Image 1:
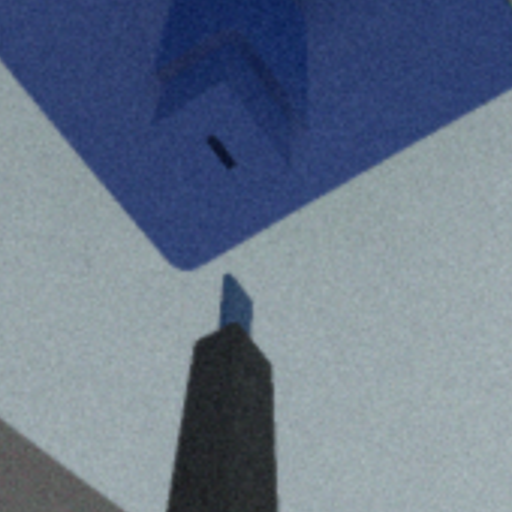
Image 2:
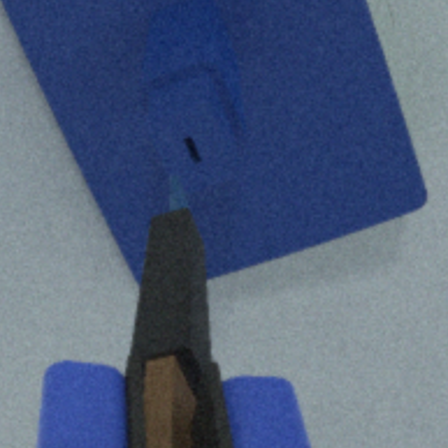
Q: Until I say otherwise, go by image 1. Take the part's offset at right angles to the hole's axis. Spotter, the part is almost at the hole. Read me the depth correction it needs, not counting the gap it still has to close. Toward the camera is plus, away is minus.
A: +4.5 mm

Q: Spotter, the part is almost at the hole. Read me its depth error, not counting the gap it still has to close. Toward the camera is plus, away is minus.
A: -4.5 mm

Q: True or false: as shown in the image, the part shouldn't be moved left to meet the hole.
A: False

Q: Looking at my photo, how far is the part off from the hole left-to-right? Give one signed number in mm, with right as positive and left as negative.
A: +3.4 mm

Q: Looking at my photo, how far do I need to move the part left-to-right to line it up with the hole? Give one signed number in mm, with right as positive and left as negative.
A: -3.4 mm
